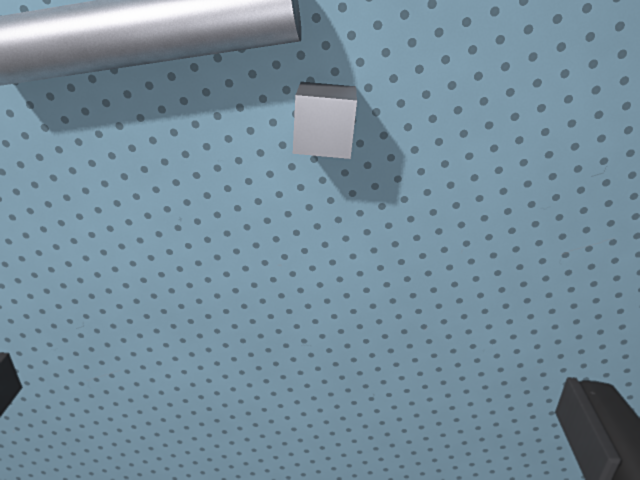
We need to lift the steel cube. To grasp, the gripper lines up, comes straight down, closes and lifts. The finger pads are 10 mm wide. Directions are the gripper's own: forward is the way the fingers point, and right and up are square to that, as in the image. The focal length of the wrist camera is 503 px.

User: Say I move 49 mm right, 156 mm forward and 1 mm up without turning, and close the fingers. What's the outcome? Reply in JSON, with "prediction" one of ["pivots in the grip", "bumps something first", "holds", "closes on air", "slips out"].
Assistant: {"prediction": "bumps something first"}
